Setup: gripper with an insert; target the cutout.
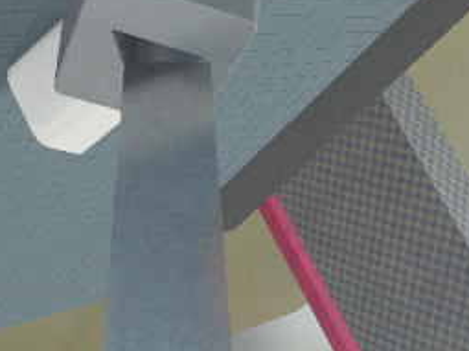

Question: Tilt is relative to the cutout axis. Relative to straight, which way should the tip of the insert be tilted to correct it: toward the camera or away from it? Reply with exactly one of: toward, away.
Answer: toward
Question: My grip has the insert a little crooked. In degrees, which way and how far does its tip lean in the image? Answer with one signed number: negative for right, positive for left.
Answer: 1.8°
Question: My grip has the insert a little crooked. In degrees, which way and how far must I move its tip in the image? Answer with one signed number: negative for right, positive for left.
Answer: -1.8°
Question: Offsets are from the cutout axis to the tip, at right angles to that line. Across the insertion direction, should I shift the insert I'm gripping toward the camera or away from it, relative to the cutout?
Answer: I should shift it toward the camera.
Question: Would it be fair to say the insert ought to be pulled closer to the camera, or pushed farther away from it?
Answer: pulled
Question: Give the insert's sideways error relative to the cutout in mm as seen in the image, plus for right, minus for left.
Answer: +3.4 mm
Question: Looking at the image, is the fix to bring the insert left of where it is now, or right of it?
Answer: The fix is to bring it left.
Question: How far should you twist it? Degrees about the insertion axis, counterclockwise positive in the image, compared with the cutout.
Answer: -20.8
